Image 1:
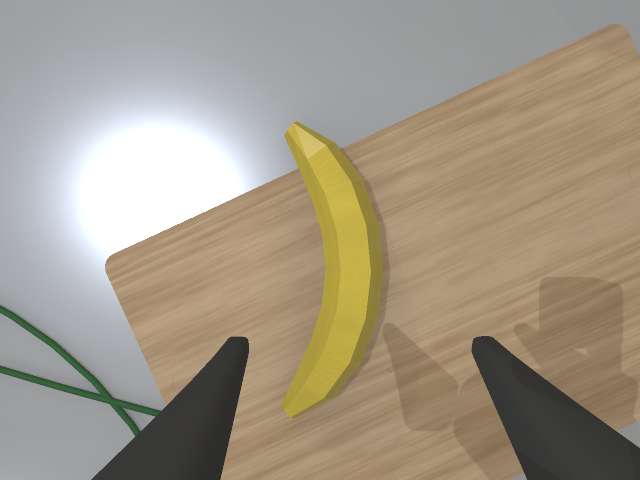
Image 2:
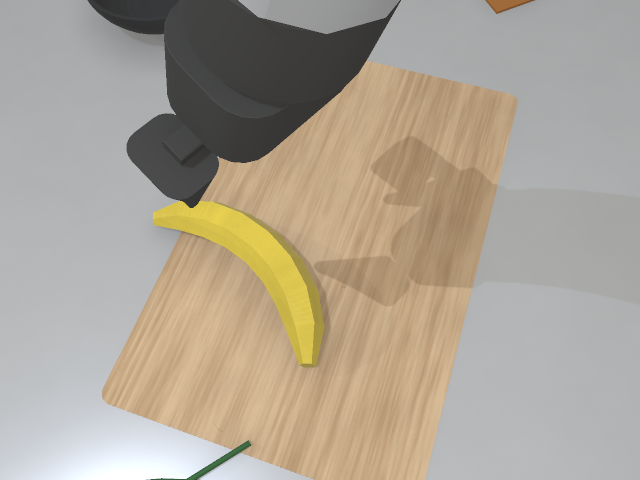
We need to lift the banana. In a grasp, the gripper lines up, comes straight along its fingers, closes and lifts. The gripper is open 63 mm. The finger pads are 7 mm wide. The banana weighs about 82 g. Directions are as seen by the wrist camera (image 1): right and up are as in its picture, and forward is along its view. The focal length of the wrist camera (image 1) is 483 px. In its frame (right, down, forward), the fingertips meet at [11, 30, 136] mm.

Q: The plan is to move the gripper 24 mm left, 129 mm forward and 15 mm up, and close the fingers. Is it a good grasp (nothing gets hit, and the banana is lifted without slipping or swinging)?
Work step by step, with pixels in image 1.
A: Open fingertips: [239, 266] and [354, 266]
Their height above the table: 15 mm
Way in: a finger hits the banana at [358, 281].
Answer: No
